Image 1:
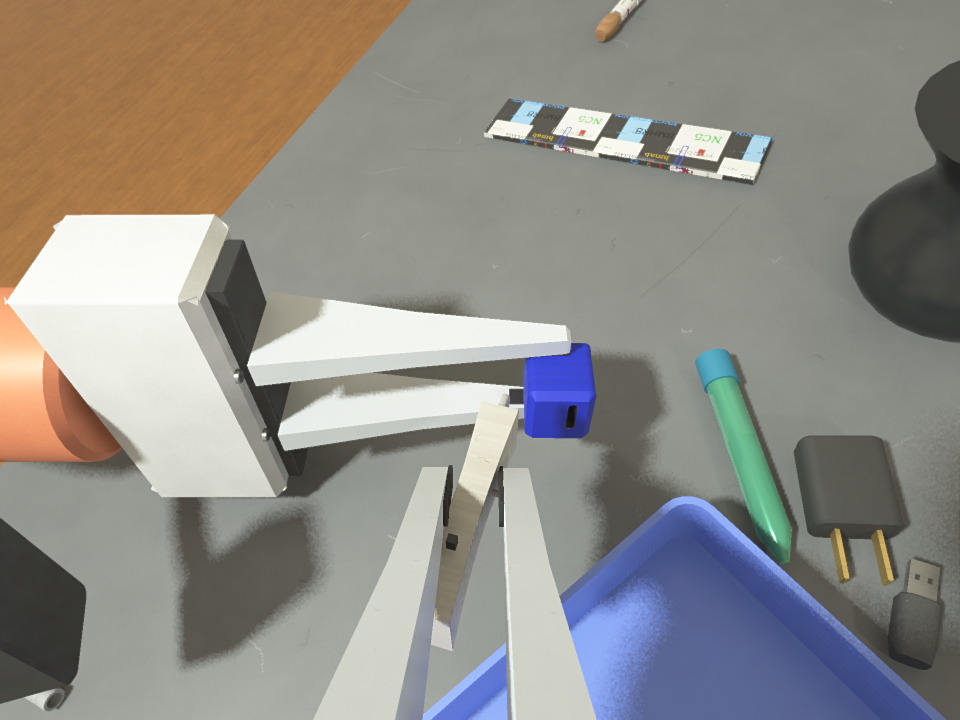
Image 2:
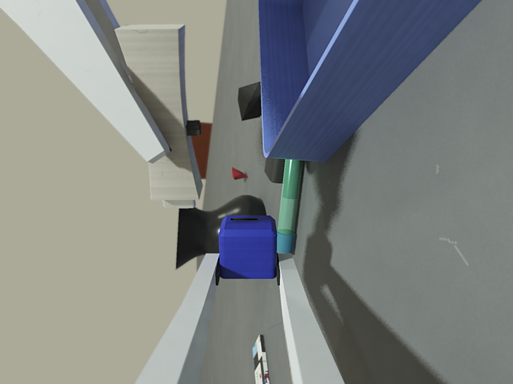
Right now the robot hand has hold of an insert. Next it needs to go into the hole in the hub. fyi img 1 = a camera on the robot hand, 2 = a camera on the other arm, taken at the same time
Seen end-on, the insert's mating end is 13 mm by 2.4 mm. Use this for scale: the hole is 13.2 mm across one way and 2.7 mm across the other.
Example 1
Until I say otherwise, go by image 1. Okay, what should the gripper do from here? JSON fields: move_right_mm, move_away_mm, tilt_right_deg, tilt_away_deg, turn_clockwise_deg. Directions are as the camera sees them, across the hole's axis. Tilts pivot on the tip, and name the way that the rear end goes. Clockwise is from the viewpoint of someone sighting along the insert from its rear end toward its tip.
{"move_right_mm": 20.3, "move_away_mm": 27.3, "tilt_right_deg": 16, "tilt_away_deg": 2, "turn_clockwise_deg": 0}

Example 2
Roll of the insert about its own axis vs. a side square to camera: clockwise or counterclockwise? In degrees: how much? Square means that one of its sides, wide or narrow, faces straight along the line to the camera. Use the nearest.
Counterclockwise, 9.9 deg
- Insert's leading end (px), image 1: (505, 406)
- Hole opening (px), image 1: (571, 417)
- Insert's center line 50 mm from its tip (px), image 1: (451, 564)
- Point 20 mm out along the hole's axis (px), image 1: (576, 469)
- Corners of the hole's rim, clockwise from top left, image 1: (569, 405), (577, 405), (573, 428), (565, 428)
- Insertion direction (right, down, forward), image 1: [0.02, -0.76, 0.65]
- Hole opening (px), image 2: (244, 219)
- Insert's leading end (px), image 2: (180, 206)
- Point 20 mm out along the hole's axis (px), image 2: (243, 179)
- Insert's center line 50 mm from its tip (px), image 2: (160, 81)
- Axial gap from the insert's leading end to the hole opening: 14 mm
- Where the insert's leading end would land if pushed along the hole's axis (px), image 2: (182, 239)
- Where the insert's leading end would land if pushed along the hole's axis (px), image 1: (505, 368)

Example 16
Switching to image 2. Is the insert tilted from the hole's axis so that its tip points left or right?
Right
